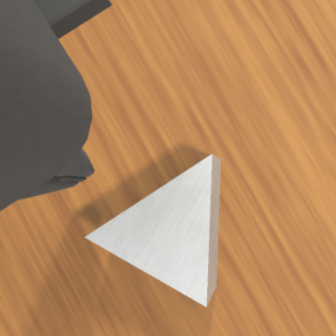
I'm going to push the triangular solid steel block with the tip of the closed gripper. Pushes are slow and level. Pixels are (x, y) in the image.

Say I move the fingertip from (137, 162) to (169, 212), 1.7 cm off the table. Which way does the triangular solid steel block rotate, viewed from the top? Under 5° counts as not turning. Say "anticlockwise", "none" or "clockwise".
none

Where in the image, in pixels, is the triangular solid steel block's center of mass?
(176, 227)

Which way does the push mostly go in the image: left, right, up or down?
down
